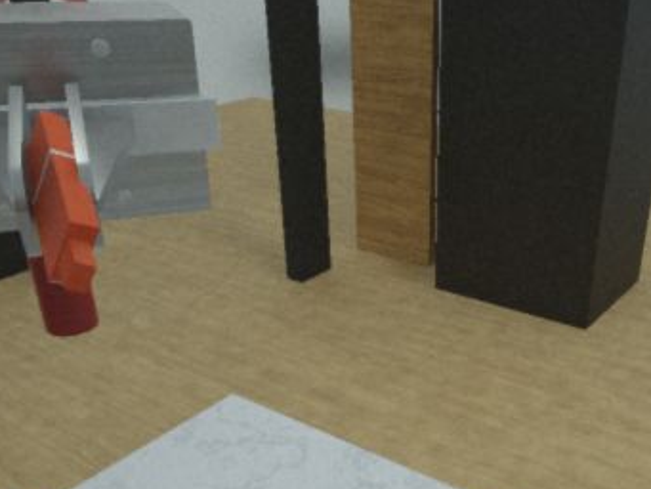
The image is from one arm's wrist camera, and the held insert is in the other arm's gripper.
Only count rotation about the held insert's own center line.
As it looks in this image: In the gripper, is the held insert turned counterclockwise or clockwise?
Clockwise
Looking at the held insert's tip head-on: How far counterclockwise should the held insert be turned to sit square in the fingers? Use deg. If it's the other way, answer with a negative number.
26
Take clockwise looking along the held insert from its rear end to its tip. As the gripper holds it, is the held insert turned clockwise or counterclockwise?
Counterclockwise
